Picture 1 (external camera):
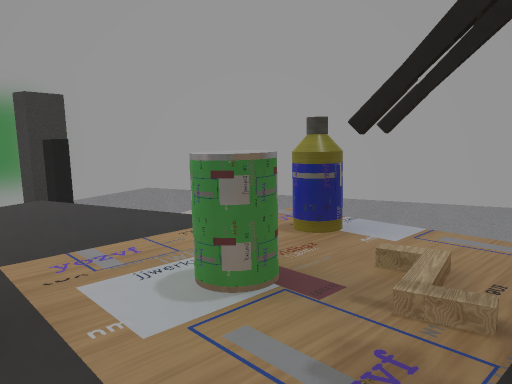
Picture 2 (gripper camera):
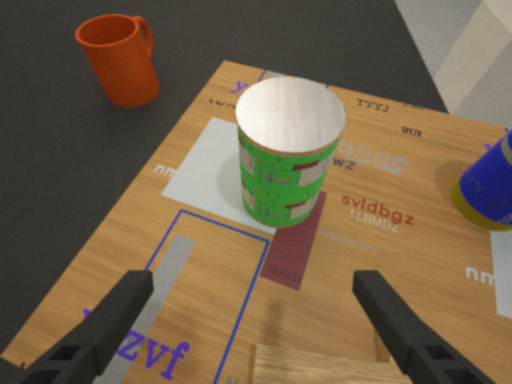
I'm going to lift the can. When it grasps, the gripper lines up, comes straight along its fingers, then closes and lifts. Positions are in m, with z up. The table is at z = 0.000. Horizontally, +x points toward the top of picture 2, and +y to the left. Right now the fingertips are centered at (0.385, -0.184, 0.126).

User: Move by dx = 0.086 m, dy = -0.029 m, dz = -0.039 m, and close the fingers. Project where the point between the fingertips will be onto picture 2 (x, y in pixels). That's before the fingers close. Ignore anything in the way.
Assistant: (296, 169)

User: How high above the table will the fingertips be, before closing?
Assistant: 0.087 m

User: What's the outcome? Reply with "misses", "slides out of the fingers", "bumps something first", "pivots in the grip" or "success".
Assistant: slides out of the fingers
